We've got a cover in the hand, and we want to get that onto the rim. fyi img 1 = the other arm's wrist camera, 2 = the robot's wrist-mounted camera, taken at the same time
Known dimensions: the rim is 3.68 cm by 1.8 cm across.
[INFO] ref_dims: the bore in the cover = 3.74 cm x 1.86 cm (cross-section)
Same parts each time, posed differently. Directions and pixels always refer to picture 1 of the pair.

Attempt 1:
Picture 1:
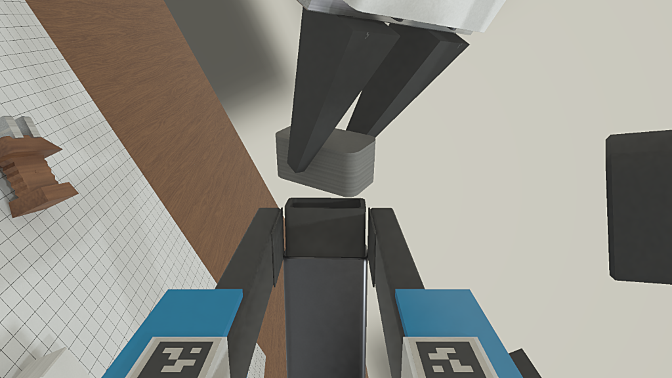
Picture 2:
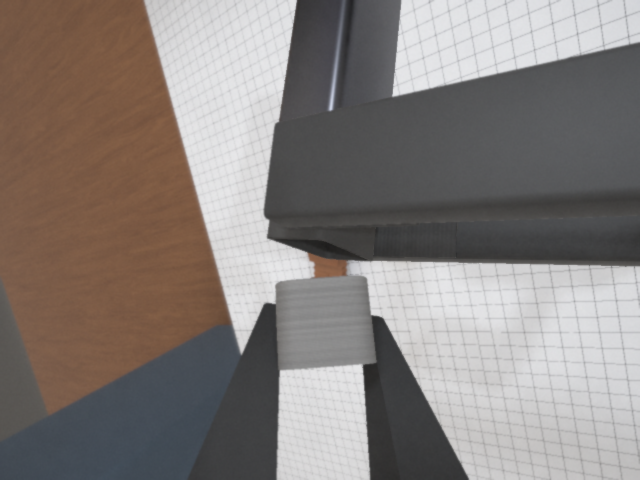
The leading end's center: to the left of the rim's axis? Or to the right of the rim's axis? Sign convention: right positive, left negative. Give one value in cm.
0.0
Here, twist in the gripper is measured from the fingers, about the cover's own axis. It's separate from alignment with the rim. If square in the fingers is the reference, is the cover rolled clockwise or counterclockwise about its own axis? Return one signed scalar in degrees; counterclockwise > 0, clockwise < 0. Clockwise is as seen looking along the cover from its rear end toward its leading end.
13
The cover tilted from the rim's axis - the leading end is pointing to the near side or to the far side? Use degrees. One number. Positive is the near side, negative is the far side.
-13

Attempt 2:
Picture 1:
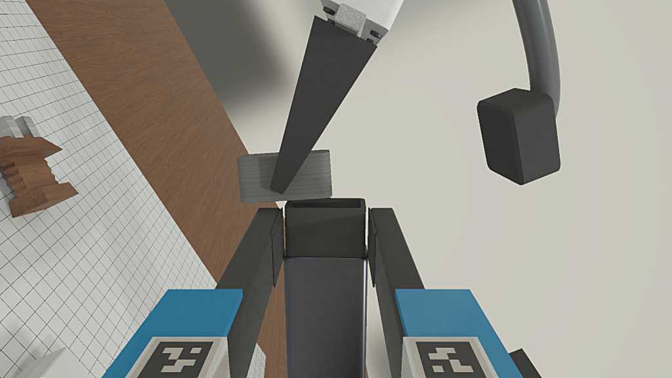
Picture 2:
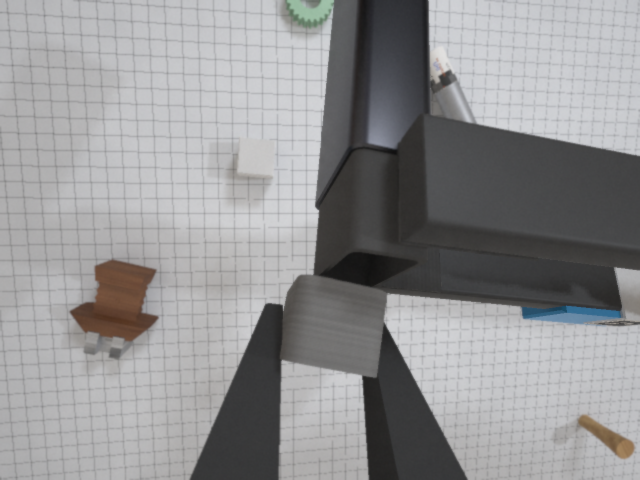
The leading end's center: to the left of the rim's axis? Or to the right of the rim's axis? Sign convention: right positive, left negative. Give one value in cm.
-1.8
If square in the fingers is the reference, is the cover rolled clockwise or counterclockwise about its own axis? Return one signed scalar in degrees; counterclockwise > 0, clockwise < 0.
4
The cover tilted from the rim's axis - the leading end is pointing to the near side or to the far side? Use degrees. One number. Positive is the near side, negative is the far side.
5

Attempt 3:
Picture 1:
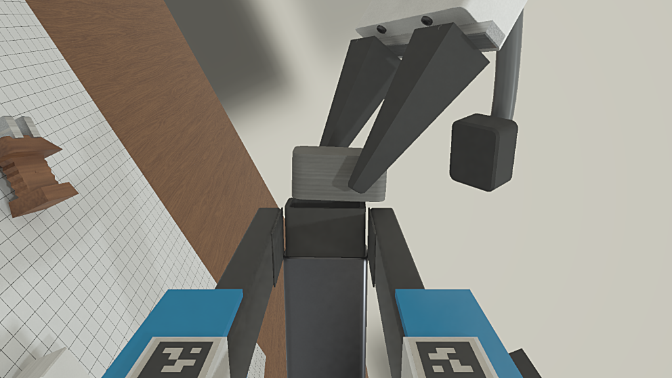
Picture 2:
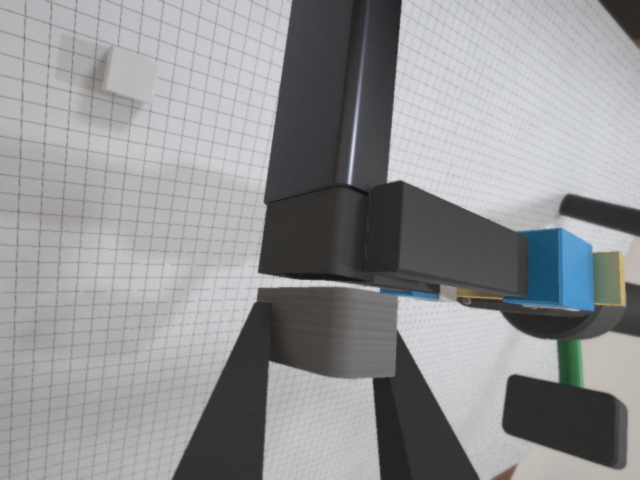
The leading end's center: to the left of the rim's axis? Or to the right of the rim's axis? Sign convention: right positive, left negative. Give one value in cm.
0.6
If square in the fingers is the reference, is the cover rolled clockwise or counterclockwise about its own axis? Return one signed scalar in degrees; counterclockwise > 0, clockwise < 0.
-27
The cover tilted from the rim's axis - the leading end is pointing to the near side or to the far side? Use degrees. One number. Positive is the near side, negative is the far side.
0

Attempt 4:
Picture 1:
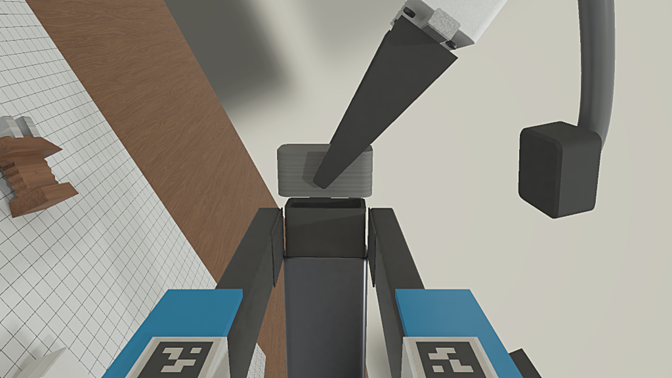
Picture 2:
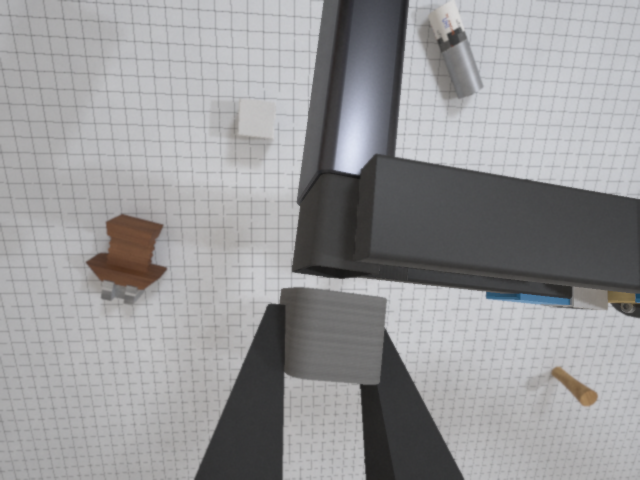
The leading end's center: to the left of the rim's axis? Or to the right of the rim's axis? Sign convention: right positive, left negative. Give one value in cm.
0.0
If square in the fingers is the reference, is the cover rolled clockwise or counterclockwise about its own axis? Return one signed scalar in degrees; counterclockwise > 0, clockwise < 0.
0
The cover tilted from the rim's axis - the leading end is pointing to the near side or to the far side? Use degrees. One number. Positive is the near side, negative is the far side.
0

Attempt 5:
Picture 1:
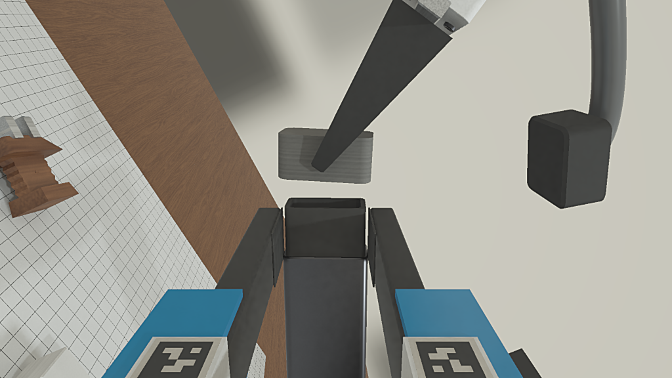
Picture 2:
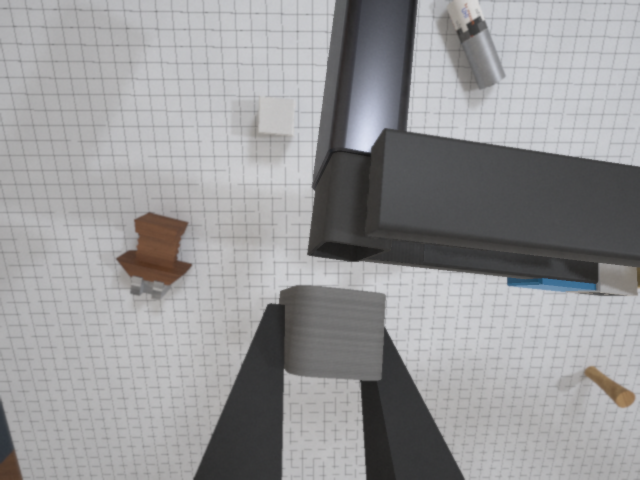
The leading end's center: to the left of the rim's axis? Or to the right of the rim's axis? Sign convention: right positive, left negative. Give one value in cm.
0.0
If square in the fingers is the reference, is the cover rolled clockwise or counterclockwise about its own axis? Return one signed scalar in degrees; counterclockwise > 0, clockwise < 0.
0
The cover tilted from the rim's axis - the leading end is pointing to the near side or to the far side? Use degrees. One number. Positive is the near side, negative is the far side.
-1

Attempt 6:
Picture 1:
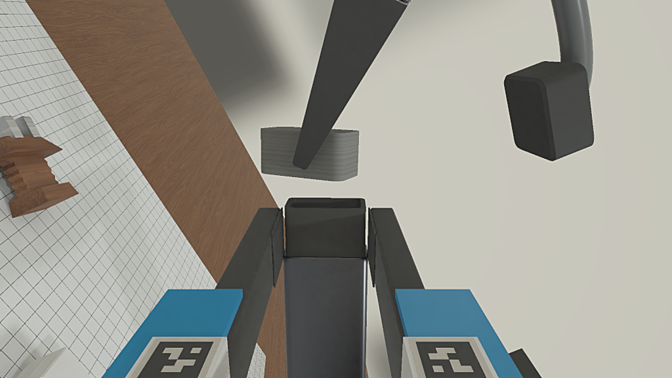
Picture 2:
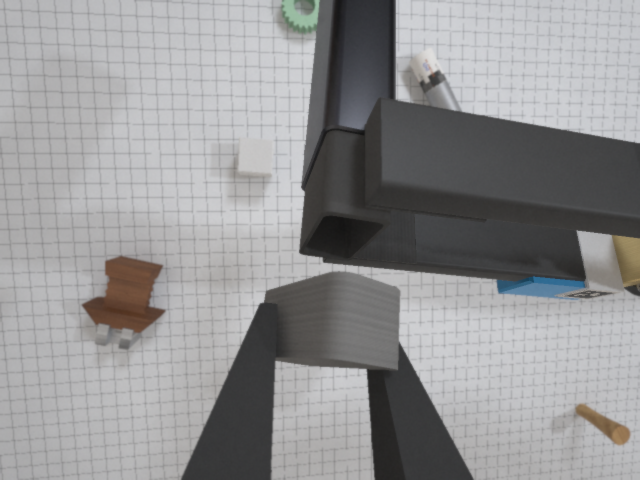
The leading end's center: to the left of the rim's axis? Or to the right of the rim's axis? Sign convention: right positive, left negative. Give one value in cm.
-0.7
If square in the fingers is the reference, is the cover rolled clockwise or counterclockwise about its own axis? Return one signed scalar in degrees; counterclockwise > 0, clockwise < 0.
-22
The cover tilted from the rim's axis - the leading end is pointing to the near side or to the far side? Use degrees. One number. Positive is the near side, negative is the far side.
3
